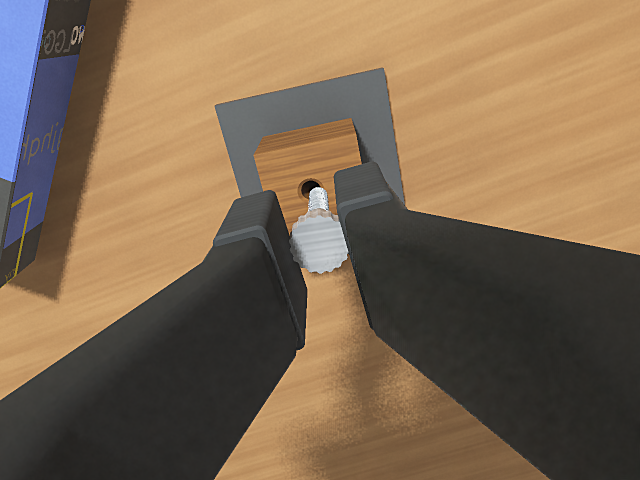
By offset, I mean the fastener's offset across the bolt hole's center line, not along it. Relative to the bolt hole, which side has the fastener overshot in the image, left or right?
Right

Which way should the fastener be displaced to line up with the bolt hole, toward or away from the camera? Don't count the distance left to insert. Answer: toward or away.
away

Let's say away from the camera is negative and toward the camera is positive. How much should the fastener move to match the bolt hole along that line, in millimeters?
-5.9 mm

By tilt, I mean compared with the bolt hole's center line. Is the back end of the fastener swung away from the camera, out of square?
No
